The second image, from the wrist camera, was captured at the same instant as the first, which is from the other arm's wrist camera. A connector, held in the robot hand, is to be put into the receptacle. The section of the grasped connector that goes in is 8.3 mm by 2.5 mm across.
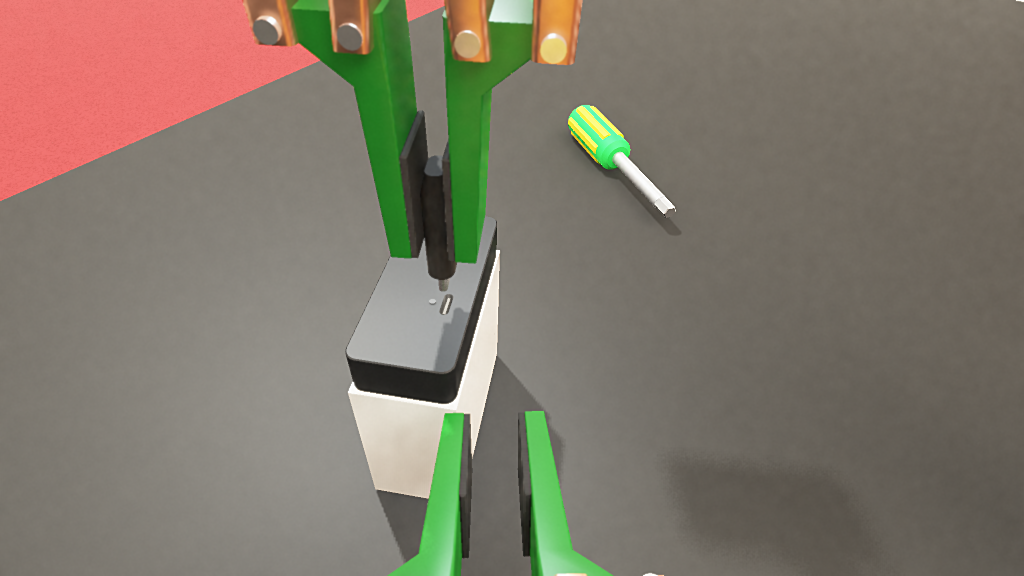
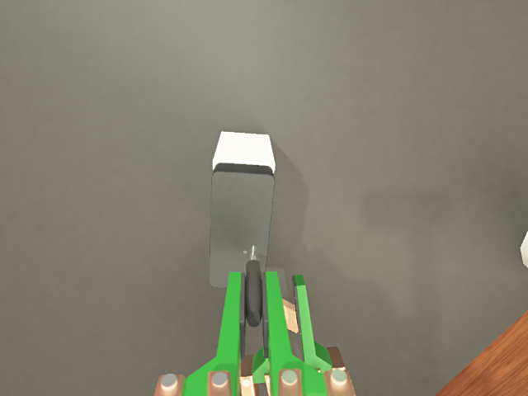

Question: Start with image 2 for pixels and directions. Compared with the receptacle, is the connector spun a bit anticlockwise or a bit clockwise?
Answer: anticlockwise
